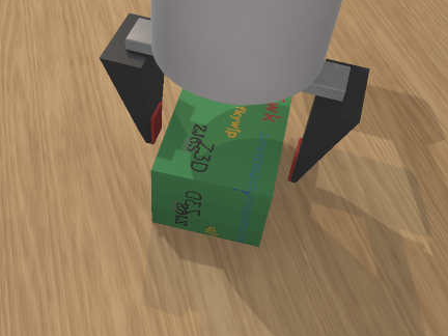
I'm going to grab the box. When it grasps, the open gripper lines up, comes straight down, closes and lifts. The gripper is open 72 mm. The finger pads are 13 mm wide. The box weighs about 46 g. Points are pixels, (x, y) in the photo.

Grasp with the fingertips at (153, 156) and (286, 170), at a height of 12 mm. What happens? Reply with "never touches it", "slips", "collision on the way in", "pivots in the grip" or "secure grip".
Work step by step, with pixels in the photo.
Way in: clear.
The fingers overlap it by 30 mm from their tips.
Width at the pads: 58 mm
Once gripped, the pads press on it about 10° from head-on.
Weight: about 46 g
Center of mass: (223, 153), 0 mm horizontally from the middle of where it's gripped
The pads can hold that.
Answer: secure grip
